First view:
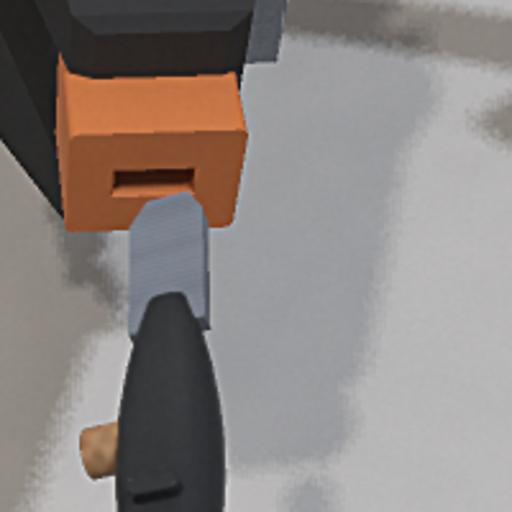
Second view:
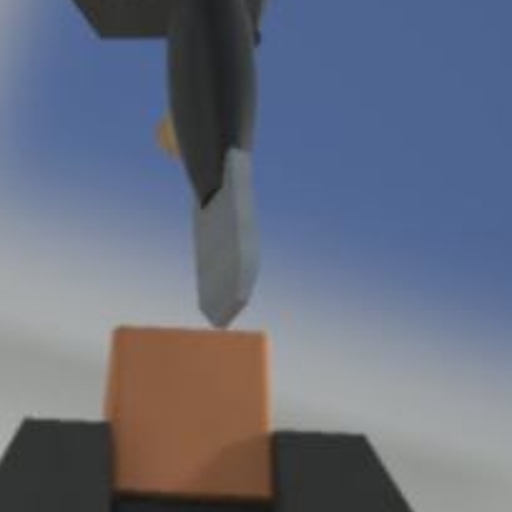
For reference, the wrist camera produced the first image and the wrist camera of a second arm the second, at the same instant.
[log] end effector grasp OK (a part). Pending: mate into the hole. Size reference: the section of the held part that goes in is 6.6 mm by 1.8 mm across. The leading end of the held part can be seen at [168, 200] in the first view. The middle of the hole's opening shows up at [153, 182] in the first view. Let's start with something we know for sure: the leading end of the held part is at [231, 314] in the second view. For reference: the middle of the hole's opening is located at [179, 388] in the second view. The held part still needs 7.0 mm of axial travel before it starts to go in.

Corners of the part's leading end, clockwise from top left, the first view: [146, 202], [187, 190], [190, 198], [150, 209]
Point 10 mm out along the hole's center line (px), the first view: [165, 258]
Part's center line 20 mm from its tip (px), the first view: [169, 374]
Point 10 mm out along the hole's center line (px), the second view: [179, 283]
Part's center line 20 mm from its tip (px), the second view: [216, 139]
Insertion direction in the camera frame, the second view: [-0.07, 0.87, -0.48]
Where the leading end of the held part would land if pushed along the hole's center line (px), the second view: [232, 389]
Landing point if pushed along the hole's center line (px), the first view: [160, 147]

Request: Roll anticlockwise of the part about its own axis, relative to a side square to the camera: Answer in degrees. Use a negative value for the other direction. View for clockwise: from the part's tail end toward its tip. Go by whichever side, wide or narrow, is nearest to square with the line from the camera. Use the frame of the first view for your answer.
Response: 18

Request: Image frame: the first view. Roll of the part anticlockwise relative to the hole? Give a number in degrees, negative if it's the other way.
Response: 24

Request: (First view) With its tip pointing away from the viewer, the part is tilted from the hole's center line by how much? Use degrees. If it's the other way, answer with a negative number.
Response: -1

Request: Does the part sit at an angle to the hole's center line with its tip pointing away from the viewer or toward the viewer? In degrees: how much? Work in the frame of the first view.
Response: Toward, 1 degree

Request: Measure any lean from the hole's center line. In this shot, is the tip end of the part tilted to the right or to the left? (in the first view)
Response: It's tilted to the right.

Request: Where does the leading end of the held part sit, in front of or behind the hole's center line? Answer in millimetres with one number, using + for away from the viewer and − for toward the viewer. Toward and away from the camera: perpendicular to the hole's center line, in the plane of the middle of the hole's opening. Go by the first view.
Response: -3.9

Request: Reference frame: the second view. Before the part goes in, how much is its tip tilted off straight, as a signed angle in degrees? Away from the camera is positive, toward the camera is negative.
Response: -5°

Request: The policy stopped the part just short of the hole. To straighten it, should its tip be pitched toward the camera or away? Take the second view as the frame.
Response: Its tip should be pitched away from the camera.
